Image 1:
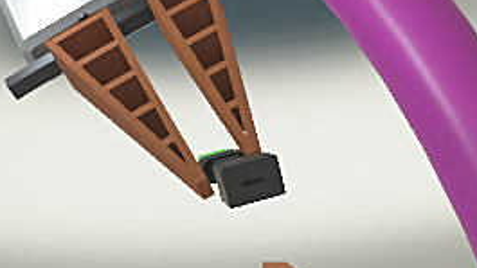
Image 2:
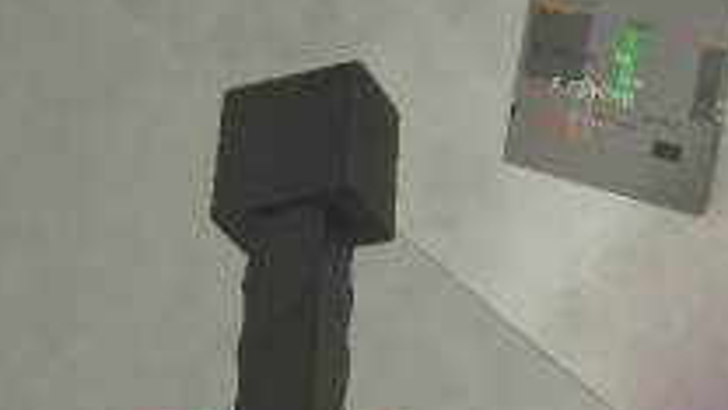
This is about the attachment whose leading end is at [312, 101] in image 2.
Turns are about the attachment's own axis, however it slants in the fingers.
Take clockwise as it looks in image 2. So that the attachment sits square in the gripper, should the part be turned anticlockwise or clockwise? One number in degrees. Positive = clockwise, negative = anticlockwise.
15

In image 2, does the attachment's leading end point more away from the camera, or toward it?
away

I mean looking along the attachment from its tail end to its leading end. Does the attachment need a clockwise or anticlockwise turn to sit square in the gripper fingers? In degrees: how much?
clockwise, 15°

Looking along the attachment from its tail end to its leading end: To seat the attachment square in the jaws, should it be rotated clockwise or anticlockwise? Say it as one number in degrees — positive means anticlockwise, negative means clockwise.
-15

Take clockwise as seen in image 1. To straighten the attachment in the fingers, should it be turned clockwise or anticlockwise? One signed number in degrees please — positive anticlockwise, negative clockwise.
15
